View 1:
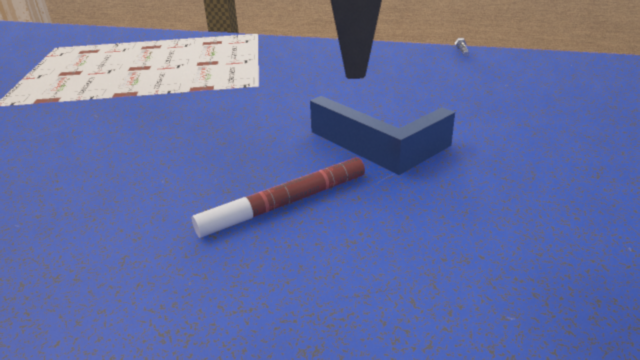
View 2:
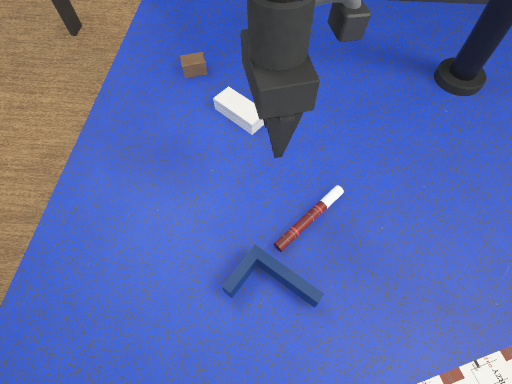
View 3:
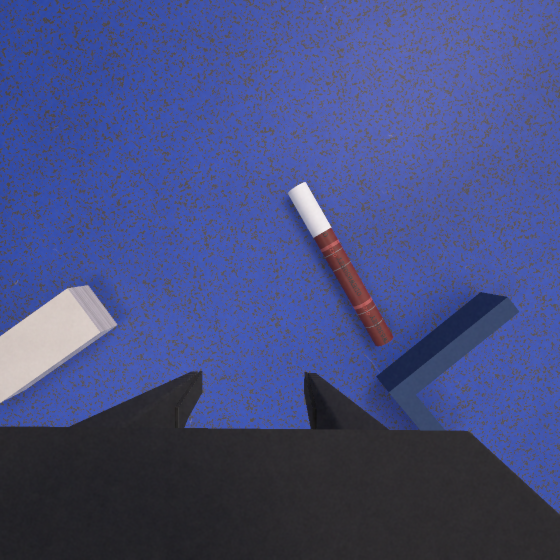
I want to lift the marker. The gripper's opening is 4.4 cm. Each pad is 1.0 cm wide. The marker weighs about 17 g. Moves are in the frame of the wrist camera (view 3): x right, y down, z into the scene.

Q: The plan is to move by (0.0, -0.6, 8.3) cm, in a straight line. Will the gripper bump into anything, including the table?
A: No

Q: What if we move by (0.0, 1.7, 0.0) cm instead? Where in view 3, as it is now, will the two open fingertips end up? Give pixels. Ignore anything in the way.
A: (202, 420) and (304, 421)

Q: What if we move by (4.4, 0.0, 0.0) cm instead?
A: (304, 381) and (405, 382)
